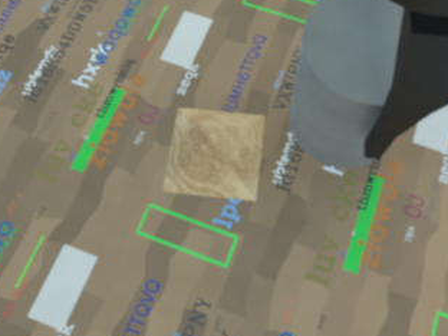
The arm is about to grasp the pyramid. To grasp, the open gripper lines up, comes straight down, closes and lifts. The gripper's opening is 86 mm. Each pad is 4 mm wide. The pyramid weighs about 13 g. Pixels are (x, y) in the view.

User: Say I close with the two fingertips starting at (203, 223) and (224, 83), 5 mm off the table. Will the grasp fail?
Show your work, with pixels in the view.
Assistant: Way in: clear.
The fingers overlap it by 16 mm from their tips.
They meet a corner or a slope.
That's too steep for friction to hold.
Answer: Yes
